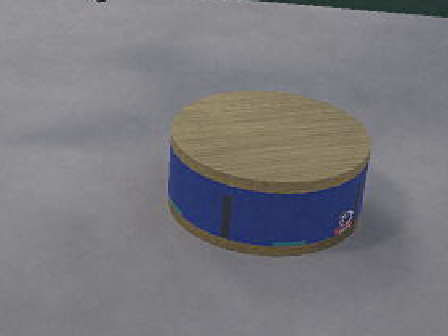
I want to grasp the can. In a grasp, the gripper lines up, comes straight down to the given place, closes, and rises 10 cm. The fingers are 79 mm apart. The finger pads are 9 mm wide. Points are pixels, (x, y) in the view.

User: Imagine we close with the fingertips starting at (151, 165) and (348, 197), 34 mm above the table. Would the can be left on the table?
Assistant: Yes
